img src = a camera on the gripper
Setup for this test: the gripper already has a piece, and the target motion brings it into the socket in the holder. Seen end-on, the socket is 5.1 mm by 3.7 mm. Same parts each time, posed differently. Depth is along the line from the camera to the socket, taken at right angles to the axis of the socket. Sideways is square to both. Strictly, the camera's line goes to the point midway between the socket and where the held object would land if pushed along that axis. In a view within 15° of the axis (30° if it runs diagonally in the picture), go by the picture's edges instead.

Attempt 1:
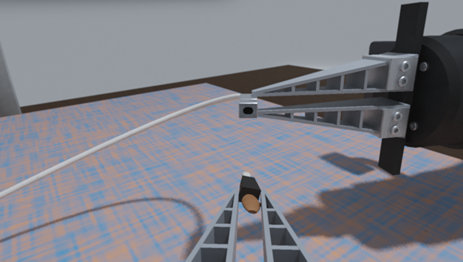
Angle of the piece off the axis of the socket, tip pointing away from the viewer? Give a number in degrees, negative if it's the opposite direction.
0
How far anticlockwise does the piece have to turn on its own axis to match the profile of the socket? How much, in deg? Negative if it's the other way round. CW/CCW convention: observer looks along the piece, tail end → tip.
13
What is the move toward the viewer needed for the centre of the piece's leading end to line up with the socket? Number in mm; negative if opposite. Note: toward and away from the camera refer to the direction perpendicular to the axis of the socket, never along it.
34
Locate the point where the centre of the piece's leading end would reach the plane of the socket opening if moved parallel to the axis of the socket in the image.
[246, 174]

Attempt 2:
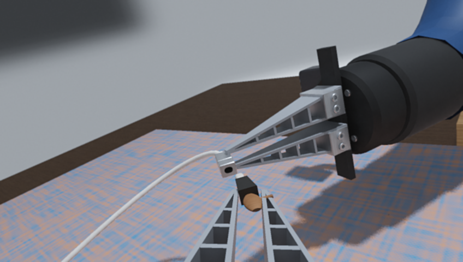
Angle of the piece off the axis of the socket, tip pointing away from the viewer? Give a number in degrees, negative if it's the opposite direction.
-3
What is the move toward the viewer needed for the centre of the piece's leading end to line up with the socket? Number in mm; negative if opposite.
-1
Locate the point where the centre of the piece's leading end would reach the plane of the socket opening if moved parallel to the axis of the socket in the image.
[233, 165]

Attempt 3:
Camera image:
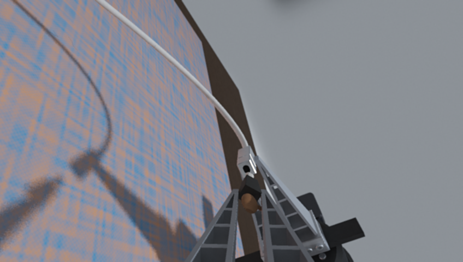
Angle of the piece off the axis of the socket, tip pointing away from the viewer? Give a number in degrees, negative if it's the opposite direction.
0
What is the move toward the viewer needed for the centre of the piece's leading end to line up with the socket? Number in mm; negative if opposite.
-1
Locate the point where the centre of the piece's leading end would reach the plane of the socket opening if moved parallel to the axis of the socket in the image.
[249, 168]
